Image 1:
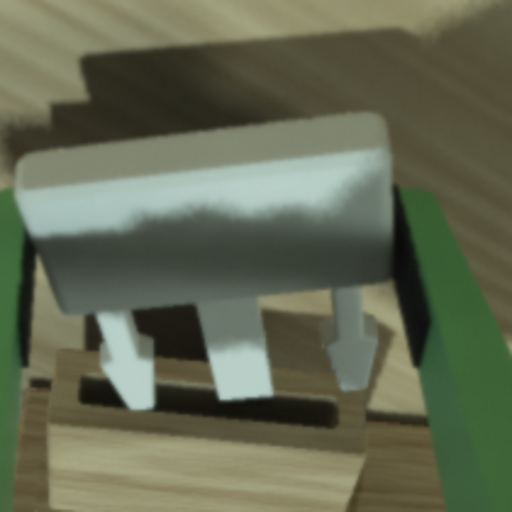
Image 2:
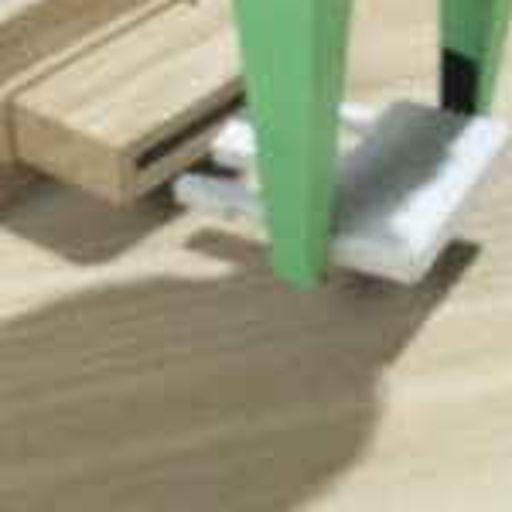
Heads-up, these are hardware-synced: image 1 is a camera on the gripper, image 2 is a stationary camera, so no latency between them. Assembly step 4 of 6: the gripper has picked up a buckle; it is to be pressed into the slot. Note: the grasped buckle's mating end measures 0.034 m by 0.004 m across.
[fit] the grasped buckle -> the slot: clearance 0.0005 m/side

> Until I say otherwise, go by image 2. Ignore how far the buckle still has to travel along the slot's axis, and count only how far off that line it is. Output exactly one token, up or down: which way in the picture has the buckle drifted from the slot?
down
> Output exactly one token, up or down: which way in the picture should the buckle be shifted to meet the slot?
up
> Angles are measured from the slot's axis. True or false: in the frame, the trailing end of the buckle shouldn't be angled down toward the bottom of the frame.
False
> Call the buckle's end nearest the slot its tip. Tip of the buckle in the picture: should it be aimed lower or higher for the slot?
higher
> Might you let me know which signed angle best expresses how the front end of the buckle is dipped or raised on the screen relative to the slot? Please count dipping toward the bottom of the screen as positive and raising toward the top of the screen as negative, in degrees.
+9°
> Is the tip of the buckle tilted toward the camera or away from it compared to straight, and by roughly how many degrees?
Toward the camera, 9°
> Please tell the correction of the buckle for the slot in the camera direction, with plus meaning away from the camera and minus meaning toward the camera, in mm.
+4.3 mm
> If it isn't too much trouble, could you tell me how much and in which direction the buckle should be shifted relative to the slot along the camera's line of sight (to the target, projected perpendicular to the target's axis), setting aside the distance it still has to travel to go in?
4.3 mm away from the camera
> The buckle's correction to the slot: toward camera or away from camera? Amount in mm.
Away from camera, 4.3 mm.
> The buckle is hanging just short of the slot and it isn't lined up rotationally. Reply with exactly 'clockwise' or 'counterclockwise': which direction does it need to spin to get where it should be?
clockwise
